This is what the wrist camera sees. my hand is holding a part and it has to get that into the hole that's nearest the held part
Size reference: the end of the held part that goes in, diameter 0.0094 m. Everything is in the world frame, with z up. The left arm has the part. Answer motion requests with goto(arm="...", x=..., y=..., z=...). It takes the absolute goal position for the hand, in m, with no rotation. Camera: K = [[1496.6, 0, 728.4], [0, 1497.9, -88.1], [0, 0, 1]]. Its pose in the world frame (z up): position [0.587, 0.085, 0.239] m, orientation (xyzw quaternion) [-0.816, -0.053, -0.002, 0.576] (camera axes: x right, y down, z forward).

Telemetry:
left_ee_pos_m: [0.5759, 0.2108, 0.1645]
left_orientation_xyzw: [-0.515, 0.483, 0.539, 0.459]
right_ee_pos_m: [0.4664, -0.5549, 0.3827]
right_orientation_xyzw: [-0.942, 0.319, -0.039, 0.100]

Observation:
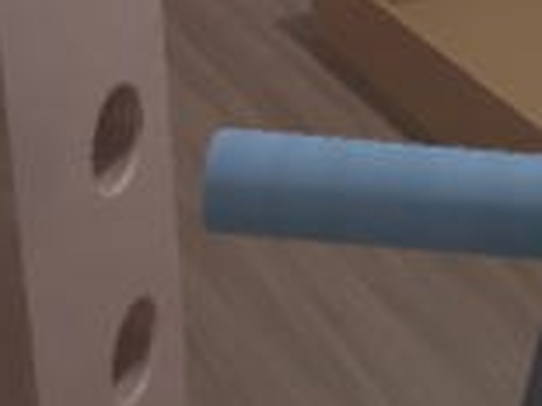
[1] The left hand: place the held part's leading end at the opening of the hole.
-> goto(arm="left", x=0.5648, y=0.2148, z=0.1655)
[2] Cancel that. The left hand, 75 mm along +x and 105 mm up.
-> goto(arm="left", x=0.6509, y=0.2108, z=0.2695)
